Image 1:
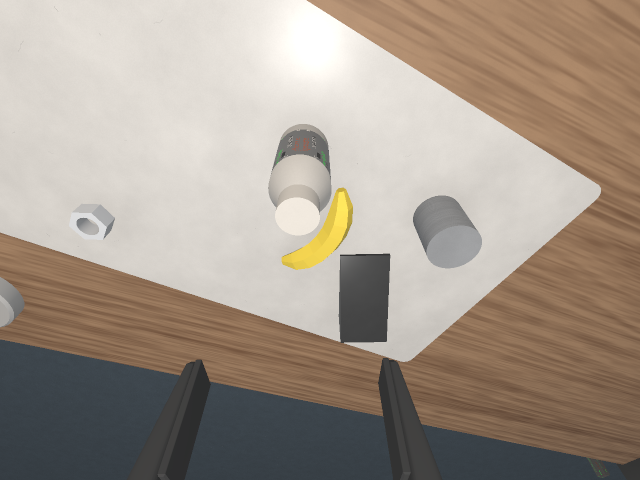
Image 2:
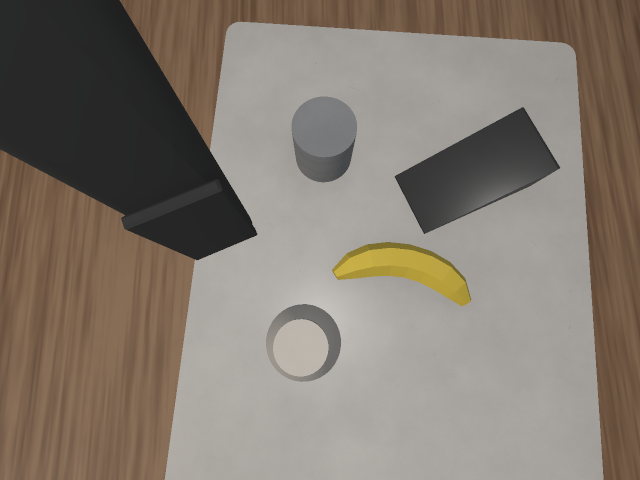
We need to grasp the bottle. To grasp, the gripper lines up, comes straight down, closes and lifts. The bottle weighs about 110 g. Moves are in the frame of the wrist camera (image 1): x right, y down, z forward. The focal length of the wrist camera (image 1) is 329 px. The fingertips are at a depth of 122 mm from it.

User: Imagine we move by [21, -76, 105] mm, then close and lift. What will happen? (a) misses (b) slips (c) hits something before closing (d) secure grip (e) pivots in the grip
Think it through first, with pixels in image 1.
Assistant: Open fingertips: [289, 199] and [381, 199]
Their height above the table: 89 mm
Way in: a finger hits the bottle at [284, 230].
Answer: c

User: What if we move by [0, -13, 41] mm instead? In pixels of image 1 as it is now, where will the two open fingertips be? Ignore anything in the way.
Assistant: [235, 313] and [364, 312]

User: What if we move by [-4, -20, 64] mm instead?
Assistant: [238, 290] and [351, 289]
